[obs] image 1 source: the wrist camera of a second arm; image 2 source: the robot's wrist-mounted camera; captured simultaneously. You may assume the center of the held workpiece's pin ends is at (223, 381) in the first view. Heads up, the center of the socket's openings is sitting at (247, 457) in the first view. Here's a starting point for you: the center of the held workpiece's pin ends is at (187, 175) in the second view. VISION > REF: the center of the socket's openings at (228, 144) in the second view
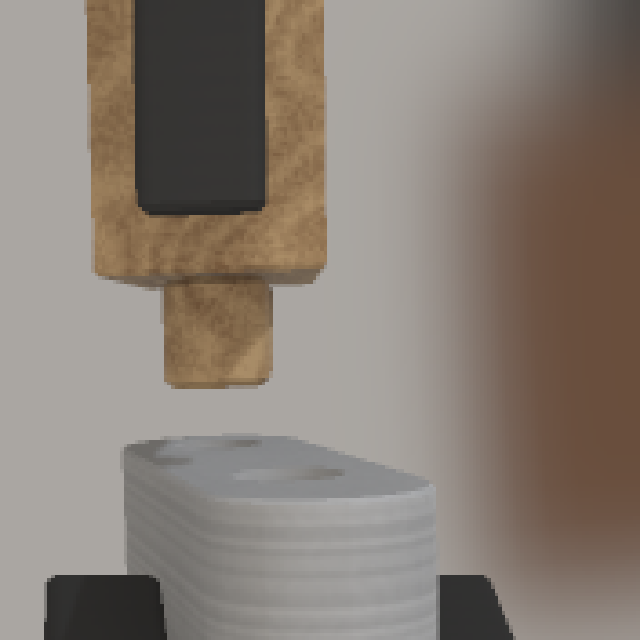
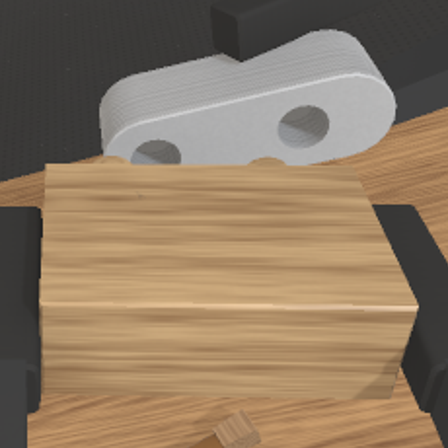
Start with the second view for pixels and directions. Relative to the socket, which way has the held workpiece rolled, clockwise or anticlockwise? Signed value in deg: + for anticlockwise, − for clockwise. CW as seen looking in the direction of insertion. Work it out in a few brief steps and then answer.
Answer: Across its leading end, its midline runs from (86, 174) to (288, 175)
Matched to the socket, that would run from (89, 195) to (289, 154)
So it's rolled about 15° clockwise
=> -15
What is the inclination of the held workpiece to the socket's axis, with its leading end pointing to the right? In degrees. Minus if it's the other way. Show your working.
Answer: Leading end at (187, 175)
30 mm back along its center line: (211, 303)
If it were straight, that would be at (217, 305)
The difference has a component of 4.9 px to the left
At about 7.41 px/mm, that's 4.9 / 7.41 = 0.7 mm
Its rear end leans asin(0.7 / 30) = 1° that way, so its leading end points to the right
=> 1
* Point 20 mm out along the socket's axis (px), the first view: (240, 212)
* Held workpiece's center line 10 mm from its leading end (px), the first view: (221, 265)
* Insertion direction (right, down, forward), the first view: [0.05, 0.99, 0.12]
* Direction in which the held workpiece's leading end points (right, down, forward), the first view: [0.03, 0.99, 0.09]
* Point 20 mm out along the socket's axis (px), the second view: (252, 218)
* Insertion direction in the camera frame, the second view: [0.00, -0.55, 0.83]
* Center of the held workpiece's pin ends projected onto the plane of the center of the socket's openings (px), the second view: (182, 154)
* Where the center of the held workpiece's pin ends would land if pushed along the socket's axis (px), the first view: (225, 449)
